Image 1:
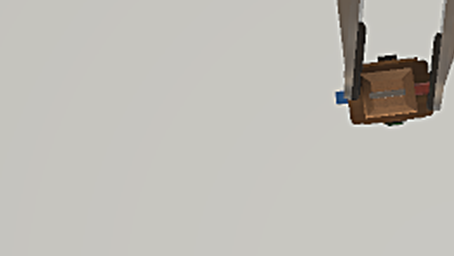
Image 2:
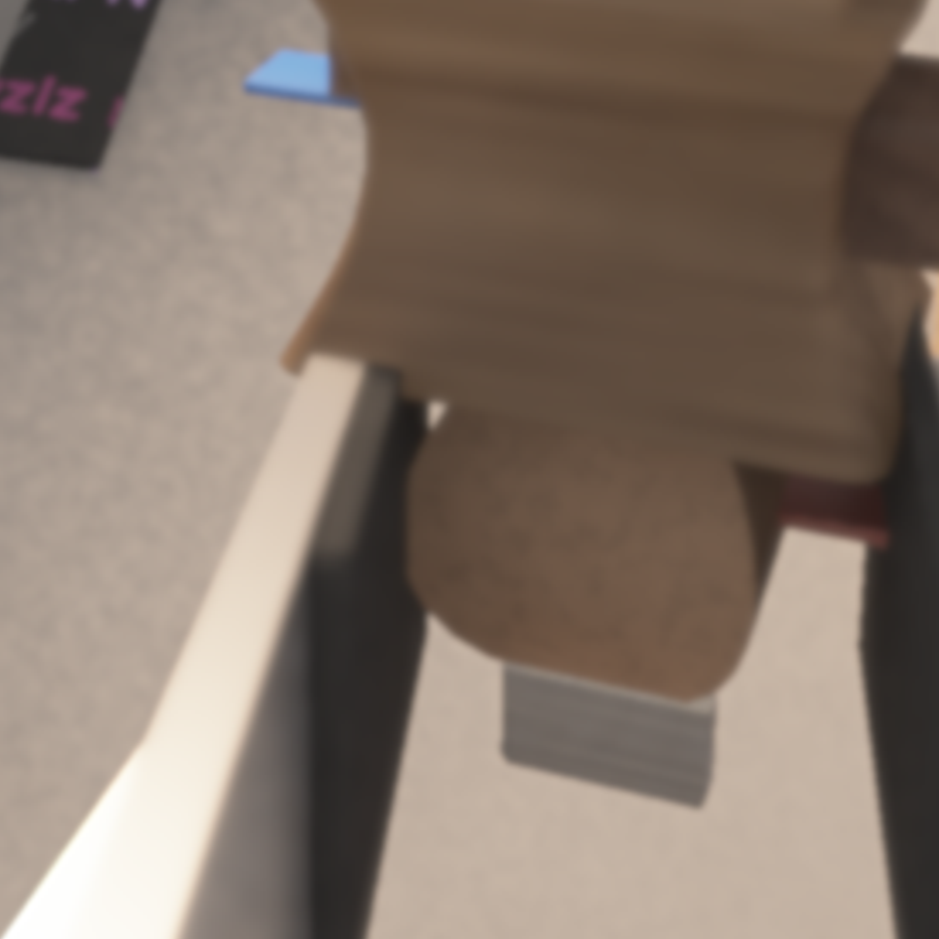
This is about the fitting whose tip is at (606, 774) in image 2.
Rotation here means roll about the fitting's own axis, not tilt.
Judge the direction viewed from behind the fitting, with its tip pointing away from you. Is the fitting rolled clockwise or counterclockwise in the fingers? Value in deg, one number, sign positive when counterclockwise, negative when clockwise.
-14.0

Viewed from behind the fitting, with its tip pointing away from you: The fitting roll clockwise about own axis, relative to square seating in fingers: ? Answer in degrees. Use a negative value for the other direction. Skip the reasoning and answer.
14.0

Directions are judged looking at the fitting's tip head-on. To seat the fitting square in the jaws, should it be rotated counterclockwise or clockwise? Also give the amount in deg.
14.0° clockwise

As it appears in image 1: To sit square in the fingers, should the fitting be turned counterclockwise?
no
